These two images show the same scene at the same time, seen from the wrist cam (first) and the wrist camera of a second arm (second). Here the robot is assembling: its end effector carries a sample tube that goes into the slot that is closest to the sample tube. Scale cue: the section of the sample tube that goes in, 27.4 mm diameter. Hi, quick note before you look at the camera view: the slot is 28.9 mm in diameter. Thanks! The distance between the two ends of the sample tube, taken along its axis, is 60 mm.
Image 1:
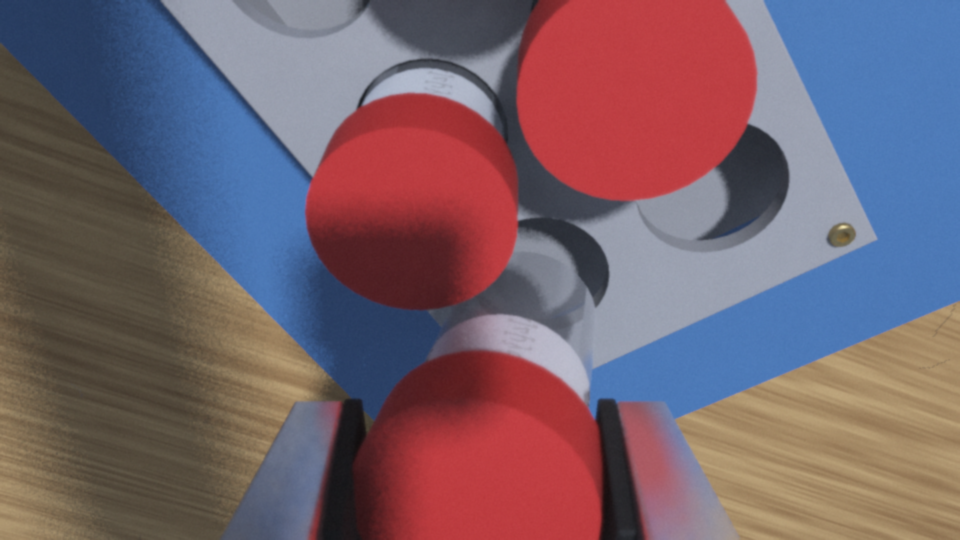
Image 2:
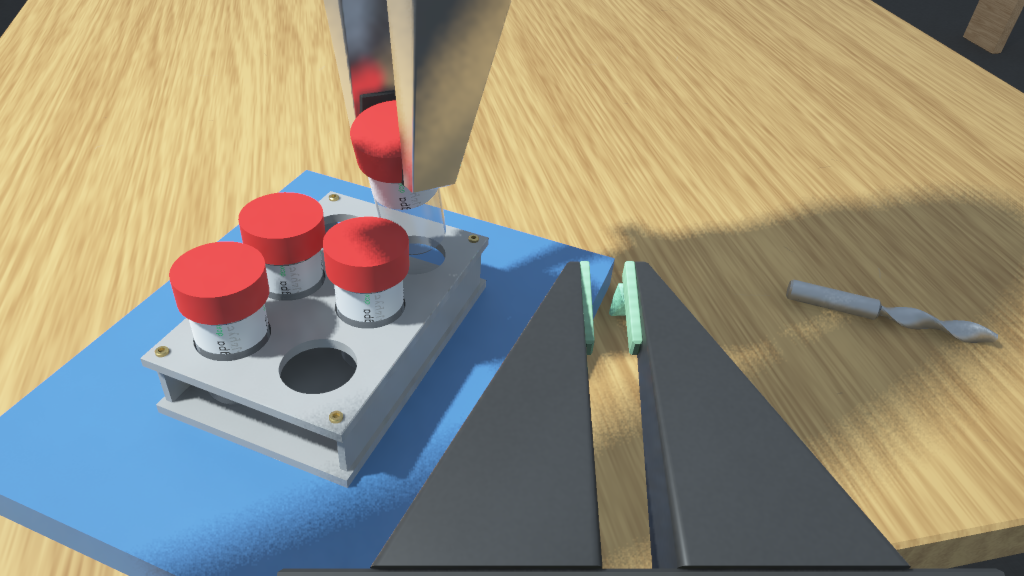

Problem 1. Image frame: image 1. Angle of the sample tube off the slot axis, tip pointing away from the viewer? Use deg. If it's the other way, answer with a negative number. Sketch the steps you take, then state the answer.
Tip at [525, 316]
50 mm back along its center line: [483, 466]
If it were straight, that would be at [525, 526]
The difference has a component of 51.5 px toward the viewer
At about 4.77 px/mm, that's 51.5 / 4.77 = 10.8 mm
Its rear end leans asin(10.8 / 50) = 12° that way, so its tip points away from the viewer
Answer: 12

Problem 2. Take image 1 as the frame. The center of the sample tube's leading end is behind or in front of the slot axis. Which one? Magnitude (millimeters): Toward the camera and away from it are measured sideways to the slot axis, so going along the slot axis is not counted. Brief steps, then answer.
Image 1: tip at [525, 316], slot at [539, 277]
Image 2: tip at [415, 232], slot at [413, 254]
Let g be the gap along the axis, d the offset away from image 1's camera, and s the offset to the right in image 1
s ≈ -2.9 mm
In image 1 it looks 7.4 mm out along the axis: 0.57 g + 0.82 d + 0.01 s = 7.4
In image 2 it looks 0.8 mm across the axis (right is positive): 0.86 d - 0.51 s = 0.8
Solving: g = 14.2 mm, d = -0.8 mm
Answer: 0.8 mm in front

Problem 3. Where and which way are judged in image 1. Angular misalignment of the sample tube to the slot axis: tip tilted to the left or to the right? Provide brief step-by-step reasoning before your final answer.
Tip at [525, 316]
50 mm back along its center line: [483, 466]
If it were straight, that would be at [525, 526]
The difference has a component of 39.7 px to the left
At about 7.06 px/mm, that's 39.7 / 7.06 = 5.6 mm
Its rear end leans asin(5.6 / 50) = 6° that way, so its tip points to the right
Answer: Right

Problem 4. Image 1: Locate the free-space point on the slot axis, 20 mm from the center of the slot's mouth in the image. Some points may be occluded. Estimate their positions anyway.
[541, 337]

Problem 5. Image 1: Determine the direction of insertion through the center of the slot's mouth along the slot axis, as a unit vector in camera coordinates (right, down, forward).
[0.04, -0.56, 0.83]

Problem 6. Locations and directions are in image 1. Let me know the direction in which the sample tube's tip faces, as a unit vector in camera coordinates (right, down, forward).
[0.16, -0.37, 0.91]

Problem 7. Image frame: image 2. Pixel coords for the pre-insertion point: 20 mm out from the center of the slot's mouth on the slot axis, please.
[413, 218]

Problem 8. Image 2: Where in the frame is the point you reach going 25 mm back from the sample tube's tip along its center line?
[406, 192]

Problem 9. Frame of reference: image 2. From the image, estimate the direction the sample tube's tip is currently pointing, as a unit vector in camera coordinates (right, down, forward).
[0.03, 0.62, 0.78]

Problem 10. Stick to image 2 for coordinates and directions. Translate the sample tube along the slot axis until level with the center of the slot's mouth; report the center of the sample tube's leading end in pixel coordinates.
[415, 258]

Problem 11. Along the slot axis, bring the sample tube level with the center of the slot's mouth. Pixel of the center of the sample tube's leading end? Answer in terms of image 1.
[525, 274]

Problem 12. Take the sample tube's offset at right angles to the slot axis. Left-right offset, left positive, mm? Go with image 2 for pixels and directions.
-0.8 mm

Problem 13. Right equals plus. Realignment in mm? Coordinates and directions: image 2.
-0.8 mm
